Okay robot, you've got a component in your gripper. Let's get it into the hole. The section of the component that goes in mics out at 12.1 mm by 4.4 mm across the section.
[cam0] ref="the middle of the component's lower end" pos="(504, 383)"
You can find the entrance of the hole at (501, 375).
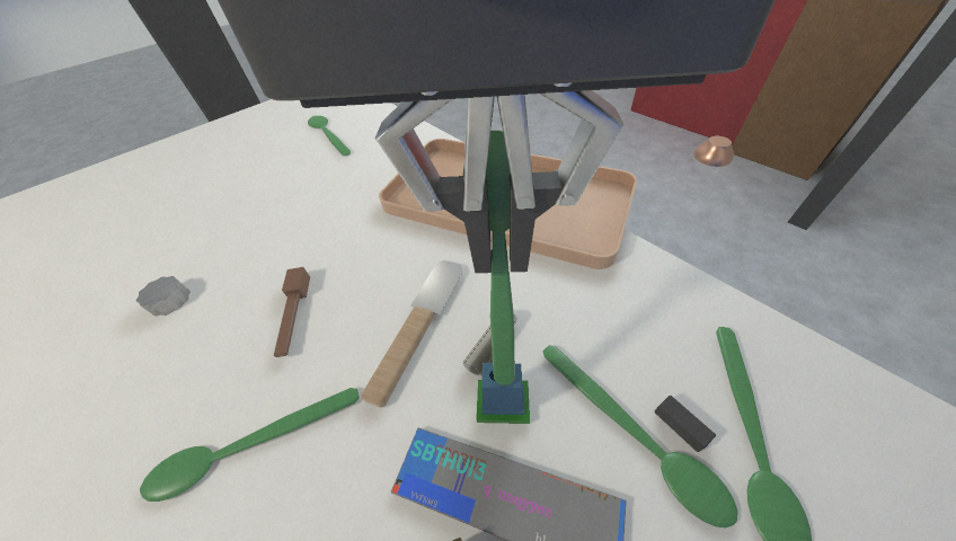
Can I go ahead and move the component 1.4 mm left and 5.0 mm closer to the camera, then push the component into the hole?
Not yet. That move goes the wrong way. Tilt the component's tail end 19 degrees closer to the camera, pivoting on its lower end. Turn it 3 degrees counterclockwise, as seen from its tail end. Shift the component 1.4 mm left and 5.0 mm farther from the camera. Then push it straight in.

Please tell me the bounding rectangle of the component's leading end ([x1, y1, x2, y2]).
[498, 381, 510, 385]

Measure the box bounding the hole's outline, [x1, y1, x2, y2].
[489, 369, 514, 381]

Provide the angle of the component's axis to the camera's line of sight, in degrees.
42 degrees

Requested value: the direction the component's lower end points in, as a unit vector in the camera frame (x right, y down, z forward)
[0.07, 0.86, 0.51]

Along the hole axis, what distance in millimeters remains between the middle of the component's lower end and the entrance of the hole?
0.7 mm

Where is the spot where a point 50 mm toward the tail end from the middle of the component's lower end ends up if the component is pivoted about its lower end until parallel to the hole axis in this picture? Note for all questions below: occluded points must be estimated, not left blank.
(503, 339)

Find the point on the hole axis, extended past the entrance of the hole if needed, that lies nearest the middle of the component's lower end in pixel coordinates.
(501, 374)

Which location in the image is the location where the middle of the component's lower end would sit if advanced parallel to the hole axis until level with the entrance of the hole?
(504, 383)
